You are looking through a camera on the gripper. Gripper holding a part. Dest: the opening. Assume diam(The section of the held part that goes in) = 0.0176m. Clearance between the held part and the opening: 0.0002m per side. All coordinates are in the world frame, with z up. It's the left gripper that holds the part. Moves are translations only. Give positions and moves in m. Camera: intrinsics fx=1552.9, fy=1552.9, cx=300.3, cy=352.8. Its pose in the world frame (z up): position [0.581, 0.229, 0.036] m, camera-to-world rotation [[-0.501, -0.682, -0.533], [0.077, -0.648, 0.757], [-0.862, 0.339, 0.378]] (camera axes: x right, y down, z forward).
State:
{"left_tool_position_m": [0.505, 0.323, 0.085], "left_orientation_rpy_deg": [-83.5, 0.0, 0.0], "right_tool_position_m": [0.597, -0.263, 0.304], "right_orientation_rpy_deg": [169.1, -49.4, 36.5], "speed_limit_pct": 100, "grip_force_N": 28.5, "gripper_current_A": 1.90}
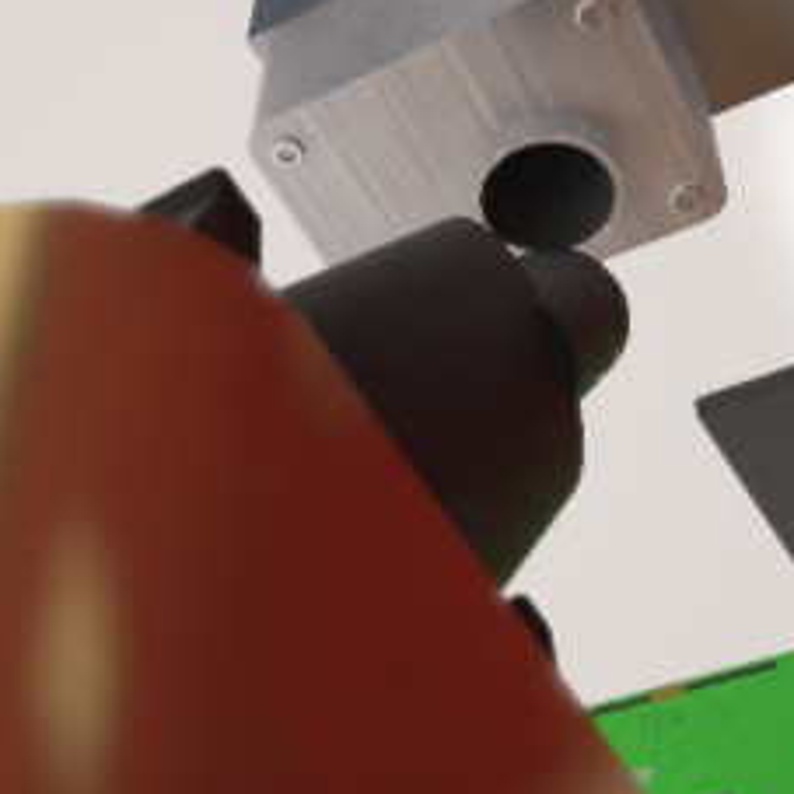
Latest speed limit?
100%
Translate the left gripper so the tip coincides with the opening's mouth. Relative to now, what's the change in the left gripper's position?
[-0.005, 0.033, 0.002]
